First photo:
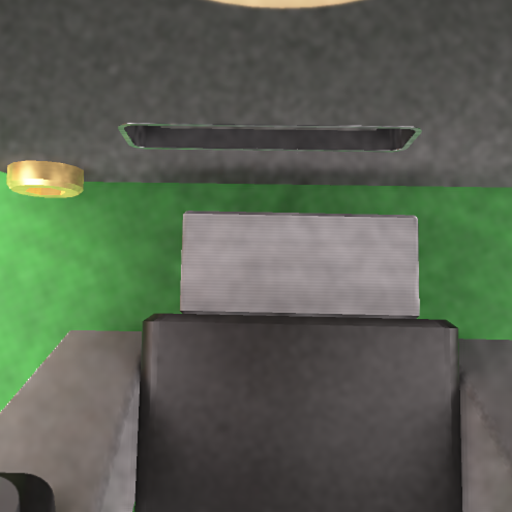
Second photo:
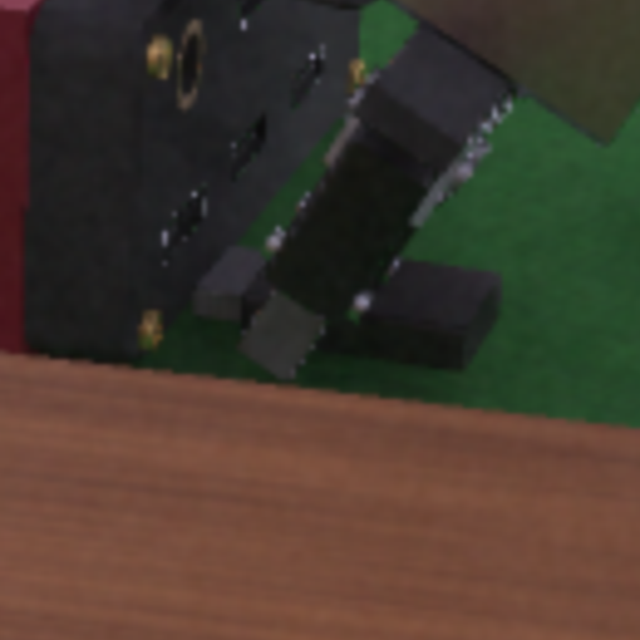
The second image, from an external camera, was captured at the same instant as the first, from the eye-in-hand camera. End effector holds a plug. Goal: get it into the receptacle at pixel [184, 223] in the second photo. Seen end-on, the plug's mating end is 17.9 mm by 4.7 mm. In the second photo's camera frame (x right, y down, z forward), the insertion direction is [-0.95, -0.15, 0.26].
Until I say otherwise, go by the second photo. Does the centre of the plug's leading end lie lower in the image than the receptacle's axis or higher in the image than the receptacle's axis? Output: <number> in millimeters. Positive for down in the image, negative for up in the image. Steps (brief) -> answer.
Leading end at (211, 280), receptacle at (184, 223)
Gap along the axis ≈ 3.6 mm
Pushed straight in, it lands at (187, 276)
Its miss has a component of 52.4 px down in the image
Scale that way ≈ 6.83 px/mm
Offset = 52.4 / 6.83 = 7.7 mm
=> 7.7
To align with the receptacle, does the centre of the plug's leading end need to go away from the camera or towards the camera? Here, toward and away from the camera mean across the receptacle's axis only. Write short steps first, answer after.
The second photo: leading end at (211, 280), receptacle at (184, 223)
The first photo: leading end at (298, 217), receptacle at (268, 138)
Let g be the gap along the axis, d the offset away from the second photo's camera, and s the offset downward in the second photo
s ≈ 7.7 mm
In the second photo it looks 5.1 mm out along the axis: 0.96 g + 0.26 d = 5.1
In the first photo it looks 2.4 mm across the axis (right is positive): 0.91 d - 0.41 s = 2.4
Solving: g = 3.7 mm, d = 6.1 mm
=> towards
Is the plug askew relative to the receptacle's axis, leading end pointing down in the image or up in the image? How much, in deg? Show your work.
Leading end at (211, 280)
30 mm back along its center line: (408, 310)
If it were straight, that would be at (409, 309)
The difference has a component of 1.9 px down in the image
At about 6.89 px/mm, that's 1.9 / 6.89 = 0.3 mm
Its rear end leans asin(0.3 / 30) = 1° that way, so its leading end points up in the image
=> up, 1 degree
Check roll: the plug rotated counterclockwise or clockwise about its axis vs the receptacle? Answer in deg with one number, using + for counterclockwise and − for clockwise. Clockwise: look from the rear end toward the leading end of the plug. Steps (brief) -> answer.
Across its leading end, its midline runs from (210, 294) to (212, 265)
Matched to the receptacle, that would run from (210, 294) to (212, 265)
So it's rolled about 0°
=> 0
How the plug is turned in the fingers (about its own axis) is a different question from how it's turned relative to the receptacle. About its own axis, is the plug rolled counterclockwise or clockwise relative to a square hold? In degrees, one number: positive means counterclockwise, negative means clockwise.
1
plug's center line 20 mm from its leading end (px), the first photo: (295, 480)
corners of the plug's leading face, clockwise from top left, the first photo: (182, 210), (419, 214), (405, 223), (188, 219)
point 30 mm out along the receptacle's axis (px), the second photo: (383, 251)
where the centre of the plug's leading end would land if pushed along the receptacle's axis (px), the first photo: (298, 172)
